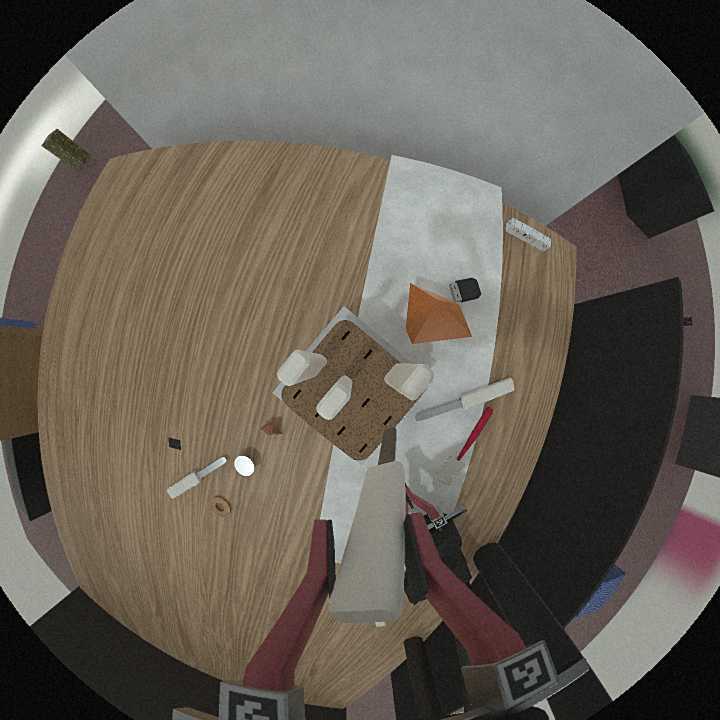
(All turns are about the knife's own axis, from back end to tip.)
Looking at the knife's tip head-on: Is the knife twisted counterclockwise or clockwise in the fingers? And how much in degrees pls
19° clockwise

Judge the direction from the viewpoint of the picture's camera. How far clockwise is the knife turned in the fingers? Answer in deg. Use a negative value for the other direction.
-19

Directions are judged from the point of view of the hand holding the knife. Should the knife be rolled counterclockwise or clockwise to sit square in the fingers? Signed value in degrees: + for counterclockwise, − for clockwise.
-19

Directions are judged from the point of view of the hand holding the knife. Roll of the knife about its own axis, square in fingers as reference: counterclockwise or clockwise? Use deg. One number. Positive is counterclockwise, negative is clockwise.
19
